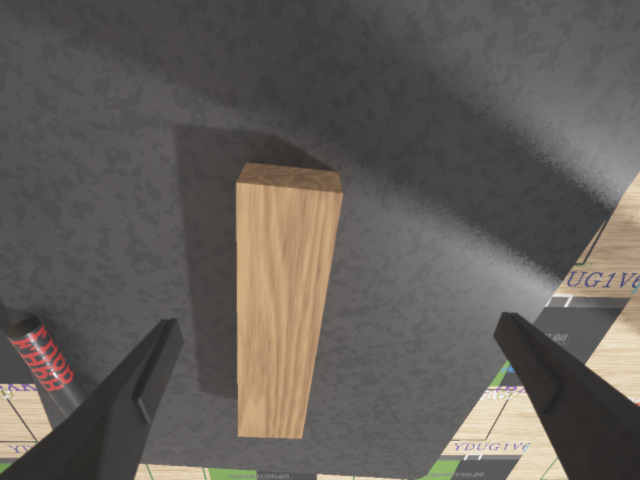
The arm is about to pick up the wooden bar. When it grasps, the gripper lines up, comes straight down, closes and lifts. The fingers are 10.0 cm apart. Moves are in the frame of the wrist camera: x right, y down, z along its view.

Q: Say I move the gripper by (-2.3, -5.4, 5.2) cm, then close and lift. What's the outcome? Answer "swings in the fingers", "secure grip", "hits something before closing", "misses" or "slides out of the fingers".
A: secure grip

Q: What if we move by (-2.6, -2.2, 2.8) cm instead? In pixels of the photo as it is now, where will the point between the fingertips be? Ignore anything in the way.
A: (271, 254)

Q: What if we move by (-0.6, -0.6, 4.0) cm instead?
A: (320, 290)

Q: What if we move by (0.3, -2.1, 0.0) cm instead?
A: (350, 260)

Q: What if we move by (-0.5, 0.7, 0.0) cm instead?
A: (326, 349)

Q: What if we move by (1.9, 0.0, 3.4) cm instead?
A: (381, 305)

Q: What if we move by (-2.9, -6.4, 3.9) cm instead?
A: (268, 155)

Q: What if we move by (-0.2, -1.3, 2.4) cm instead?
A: (333, 277)
